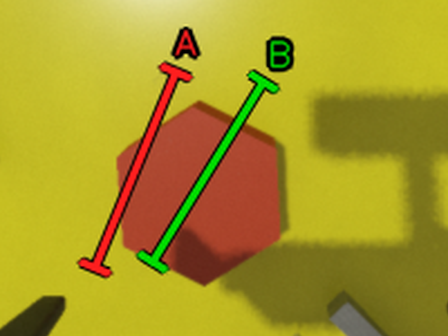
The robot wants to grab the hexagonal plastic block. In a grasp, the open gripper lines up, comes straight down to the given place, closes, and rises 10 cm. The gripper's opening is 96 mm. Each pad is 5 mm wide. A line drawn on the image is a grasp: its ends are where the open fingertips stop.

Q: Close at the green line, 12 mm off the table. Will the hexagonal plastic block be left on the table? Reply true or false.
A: false
